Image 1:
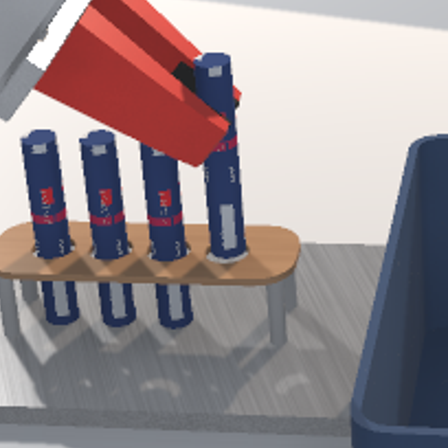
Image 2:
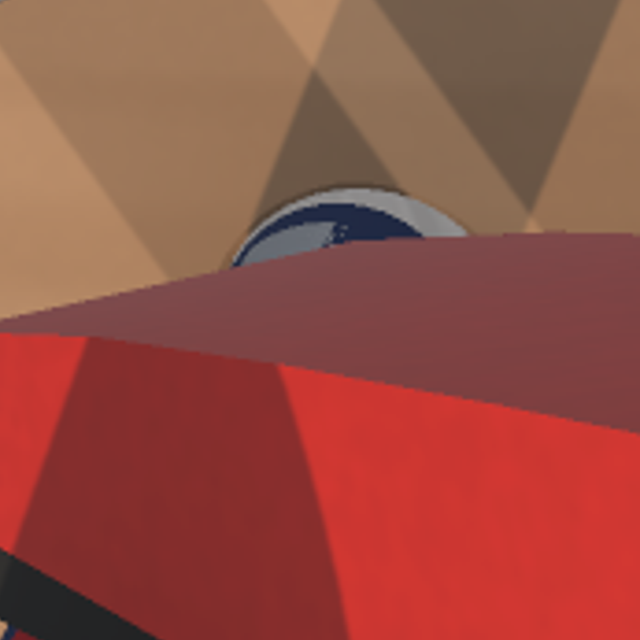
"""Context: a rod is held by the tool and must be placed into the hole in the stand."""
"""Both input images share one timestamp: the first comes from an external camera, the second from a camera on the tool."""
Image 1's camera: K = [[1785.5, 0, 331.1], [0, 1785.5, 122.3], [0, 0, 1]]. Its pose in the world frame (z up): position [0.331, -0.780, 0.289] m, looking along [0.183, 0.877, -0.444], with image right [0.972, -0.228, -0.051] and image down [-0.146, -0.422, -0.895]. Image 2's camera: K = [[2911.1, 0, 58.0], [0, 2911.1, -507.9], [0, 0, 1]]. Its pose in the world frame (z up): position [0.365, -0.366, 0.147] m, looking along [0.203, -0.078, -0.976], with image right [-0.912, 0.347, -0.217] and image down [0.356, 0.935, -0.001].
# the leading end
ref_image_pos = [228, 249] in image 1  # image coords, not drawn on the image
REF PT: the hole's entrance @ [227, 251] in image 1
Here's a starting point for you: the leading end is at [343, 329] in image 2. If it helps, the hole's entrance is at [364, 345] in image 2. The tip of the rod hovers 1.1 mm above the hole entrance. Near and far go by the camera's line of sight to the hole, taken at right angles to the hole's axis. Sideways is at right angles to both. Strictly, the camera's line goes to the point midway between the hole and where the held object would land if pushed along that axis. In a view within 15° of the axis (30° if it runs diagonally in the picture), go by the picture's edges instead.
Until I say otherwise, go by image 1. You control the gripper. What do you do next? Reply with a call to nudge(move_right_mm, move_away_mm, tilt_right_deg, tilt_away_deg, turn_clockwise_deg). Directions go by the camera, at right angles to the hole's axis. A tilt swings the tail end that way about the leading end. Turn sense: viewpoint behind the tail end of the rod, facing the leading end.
nudge(-0.5, 1.1, 0, 0, 0)
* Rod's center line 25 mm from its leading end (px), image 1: [221, 172]
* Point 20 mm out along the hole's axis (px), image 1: [221, 190]
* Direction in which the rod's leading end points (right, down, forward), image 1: [0.05, 0.90, 0.44]
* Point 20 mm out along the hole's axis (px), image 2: [296, 514]
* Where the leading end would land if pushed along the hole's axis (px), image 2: [347, 321]
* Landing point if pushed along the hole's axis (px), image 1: [228, 252]
